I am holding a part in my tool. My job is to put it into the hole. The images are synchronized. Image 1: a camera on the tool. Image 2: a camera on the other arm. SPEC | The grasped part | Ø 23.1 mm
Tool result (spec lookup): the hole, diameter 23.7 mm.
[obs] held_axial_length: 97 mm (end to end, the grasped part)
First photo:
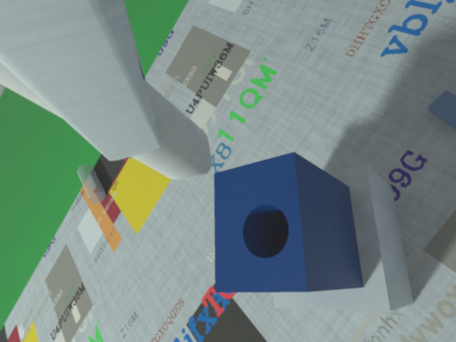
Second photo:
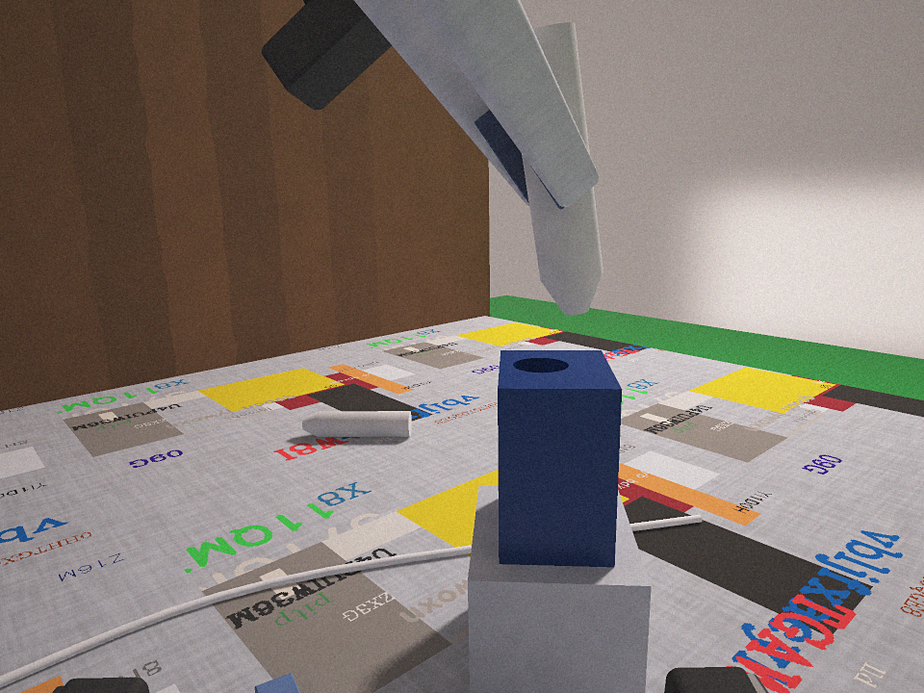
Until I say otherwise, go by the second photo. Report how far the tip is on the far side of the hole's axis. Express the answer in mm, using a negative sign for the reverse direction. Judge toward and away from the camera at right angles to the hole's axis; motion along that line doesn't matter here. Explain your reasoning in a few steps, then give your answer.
The second photo: tip at (576, 311), hole at (540, 364)
The first photo: tip at (202, 165), hole at (264, 230)
Let g be the gap along the axis, d the offset away from the second photo's camera, and s the offset to the right in the second photo
s ≈ 13.7 mm
In the second photo it looks 20.4 mm out along the axis: 0.96 g + 0.27 d - 0.01 s = 20.4
In the first photo it looks -21.9 mm across the axis (down is positive): 0.98 d + 0.21 s = -21.9
Solving: g = 28.5 mm, d = -25.3 mm
Answer: -25.3
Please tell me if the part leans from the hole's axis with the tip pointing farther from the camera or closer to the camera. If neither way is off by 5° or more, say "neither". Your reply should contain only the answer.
farther
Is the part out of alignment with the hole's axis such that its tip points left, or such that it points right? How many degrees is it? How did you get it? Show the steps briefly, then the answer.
Tip at (576, 311)
50 mm back along its center line: (558, 176)
If it were straight, that would be at (579, 173)
The difference has a component of 21.0 px left
At about 2.86 px/mm, that's 21.0 / 2.86 = 7.3 mm
Its tail end leans asin(7.3 / 50) = 8° that way, so its tip points right
Answer: right, 8°
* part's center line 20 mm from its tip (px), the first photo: (174, 145)
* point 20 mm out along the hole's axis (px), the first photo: (238, 225)
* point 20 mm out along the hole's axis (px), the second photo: (541, 319)
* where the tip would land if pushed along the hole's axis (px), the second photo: (574, 383)
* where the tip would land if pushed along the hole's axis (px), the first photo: (240, 180)
